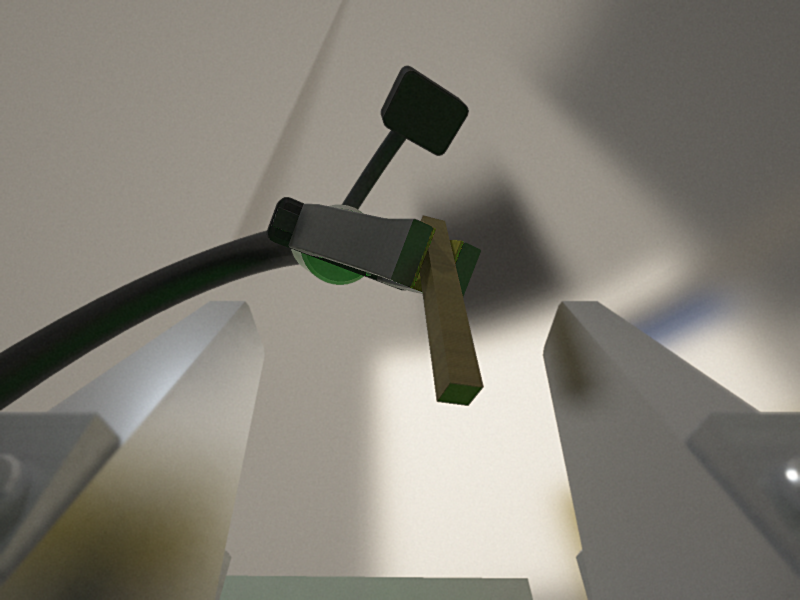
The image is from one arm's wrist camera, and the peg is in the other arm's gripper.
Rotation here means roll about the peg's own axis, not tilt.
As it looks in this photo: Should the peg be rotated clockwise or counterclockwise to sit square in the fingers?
clockwise
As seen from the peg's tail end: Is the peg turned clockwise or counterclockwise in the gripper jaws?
clockwise
